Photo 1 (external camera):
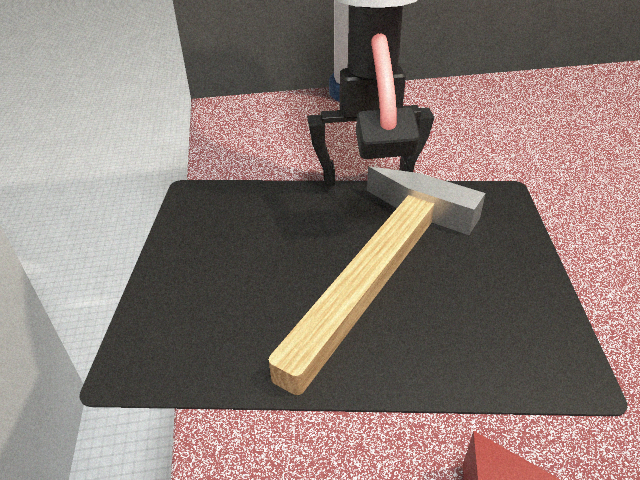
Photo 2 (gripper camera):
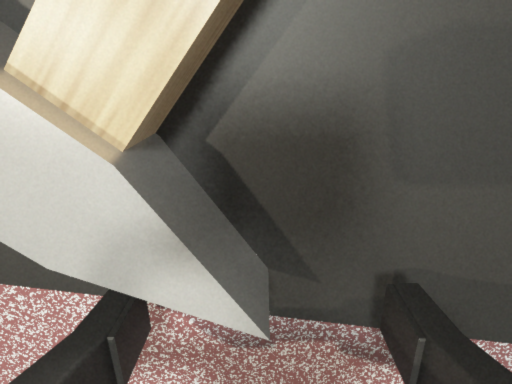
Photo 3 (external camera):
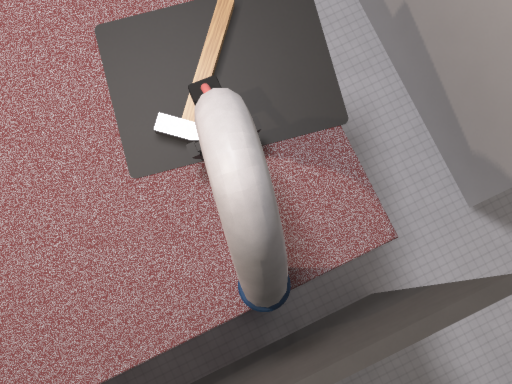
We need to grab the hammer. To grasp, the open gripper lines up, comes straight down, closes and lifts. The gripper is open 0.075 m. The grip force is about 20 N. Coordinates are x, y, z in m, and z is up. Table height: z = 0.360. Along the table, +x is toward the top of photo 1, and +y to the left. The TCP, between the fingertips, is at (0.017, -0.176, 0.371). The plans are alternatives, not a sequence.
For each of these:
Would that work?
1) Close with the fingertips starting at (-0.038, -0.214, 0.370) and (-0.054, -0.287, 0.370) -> No.
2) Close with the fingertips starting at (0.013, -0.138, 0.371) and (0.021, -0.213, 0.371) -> No.
